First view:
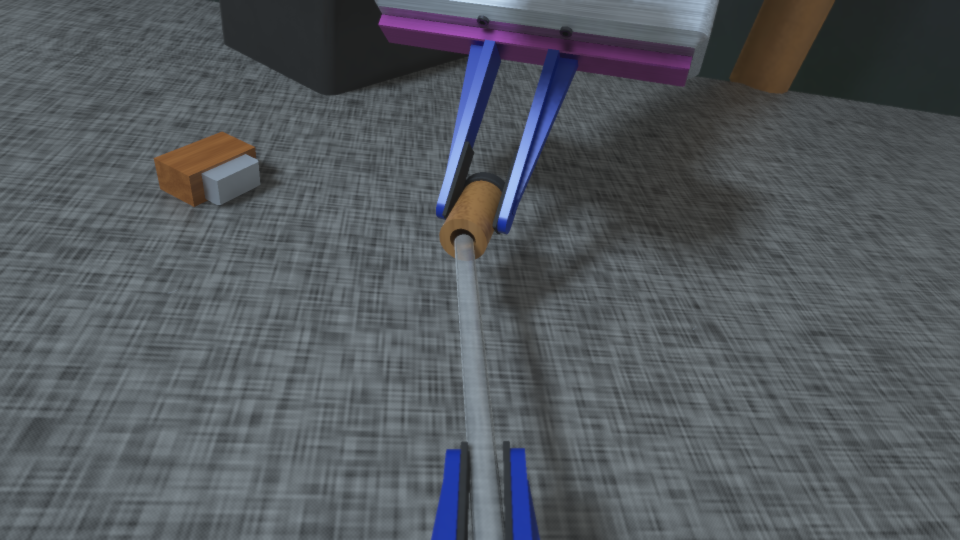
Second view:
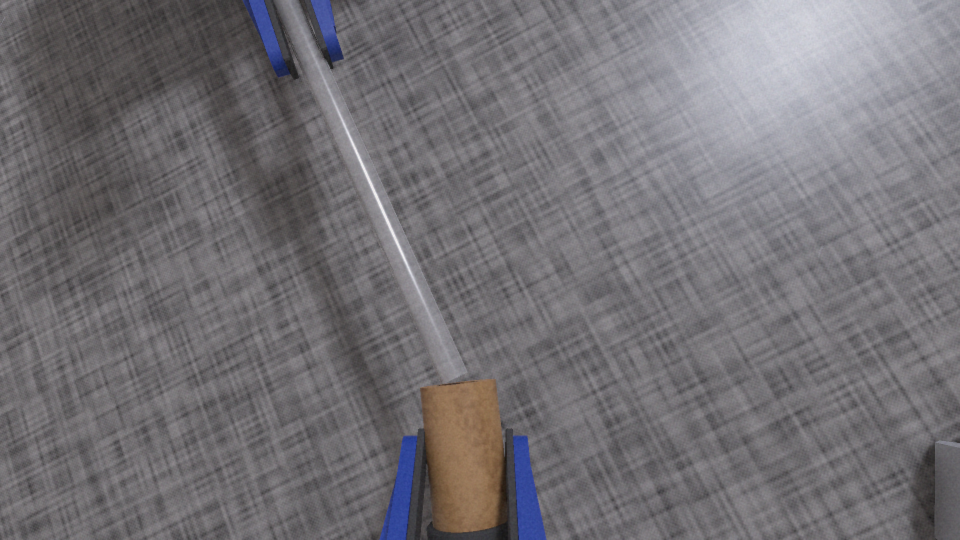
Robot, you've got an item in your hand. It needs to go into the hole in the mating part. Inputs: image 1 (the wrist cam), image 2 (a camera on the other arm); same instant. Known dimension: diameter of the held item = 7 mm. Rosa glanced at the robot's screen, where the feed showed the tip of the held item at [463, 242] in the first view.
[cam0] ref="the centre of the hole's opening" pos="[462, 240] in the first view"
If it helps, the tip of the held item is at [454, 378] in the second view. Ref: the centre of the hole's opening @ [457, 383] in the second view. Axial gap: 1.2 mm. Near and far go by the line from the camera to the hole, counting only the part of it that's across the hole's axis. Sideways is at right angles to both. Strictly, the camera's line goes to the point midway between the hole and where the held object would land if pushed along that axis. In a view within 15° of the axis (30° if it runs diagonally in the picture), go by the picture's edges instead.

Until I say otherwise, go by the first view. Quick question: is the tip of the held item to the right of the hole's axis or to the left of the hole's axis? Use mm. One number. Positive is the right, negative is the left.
+0.7
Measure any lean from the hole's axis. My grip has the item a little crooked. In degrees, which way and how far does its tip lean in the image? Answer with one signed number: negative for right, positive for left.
17°
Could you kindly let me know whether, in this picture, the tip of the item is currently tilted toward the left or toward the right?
The tip is tilted toward the left.
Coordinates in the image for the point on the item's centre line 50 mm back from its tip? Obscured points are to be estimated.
[472, 337]
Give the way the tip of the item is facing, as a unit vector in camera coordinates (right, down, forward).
[-0.07, -0.60, 0.80]
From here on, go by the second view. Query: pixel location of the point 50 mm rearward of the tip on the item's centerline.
[372, 196]
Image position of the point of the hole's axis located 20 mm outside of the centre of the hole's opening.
[449, 300]
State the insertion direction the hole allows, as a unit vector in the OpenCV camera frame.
[0.11, 0.98, -0.16]
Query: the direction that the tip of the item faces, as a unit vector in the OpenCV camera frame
[0.42, 0.89, -0.15]
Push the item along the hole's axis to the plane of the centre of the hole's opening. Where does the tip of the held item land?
[455, 383]
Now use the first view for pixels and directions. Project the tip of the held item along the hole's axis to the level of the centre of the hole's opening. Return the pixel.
[464, 240]
